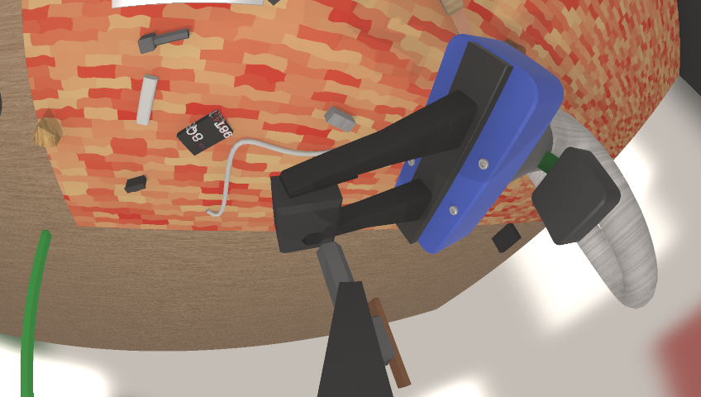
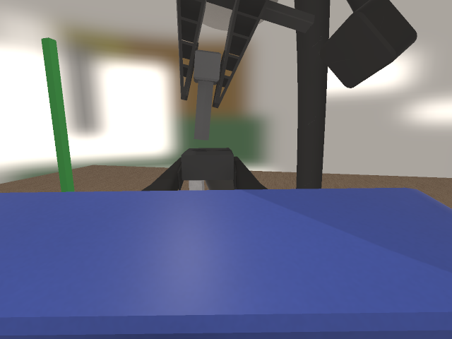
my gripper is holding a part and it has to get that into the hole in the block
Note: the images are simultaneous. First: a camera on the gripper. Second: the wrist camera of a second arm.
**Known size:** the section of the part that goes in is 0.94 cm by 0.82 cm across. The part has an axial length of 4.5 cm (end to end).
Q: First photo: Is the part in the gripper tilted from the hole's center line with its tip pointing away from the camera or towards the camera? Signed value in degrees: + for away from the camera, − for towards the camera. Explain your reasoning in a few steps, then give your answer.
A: If it were straight, the part would be seen about 63° from end-on
It's seen about 57° from end-on
Its back end leans 63 - 57 = 6° towards the camera, so its tip points away from the camera
Final answer: 6

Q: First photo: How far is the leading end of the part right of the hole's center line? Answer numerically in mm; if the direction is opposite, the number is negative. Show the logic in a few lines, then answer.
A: Tip at (328, 249), hole at (313, 239)
Gap along the axis ≈ 6.4 mm
Pushed straight in, it lands at (324, 234)
Its miss has a component of 11.3 px right
Scale that way ≈ 2.65 px/mm
Offset = 11.3 / 2.65 = 4.3 mm
Final answer: 4.3

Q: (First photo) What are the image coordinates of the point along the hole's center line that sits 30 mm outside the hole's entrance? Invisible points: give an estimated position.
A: (335, 313)

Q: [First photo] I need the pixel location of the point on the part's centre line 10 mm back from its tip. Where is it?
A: (336, 272)

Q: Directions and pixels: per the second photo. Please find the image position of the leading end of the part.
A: (201, 139)

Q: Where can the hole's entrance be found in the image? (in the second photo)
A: (198, 149)

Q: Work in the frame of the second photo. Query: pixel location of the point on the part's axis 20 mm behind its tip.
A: (204, 102)

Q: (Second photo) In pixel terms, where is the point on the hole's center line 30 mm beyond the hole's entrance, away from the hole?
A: (197, 97)

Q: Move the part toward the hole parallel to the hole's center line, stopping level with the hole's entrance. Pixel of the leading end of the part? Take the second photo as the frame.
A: (201, 150)

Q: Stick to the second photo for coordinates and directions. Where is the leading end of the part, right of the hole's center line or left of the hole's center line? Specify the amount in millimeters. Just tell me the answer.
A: 1.7 mm right
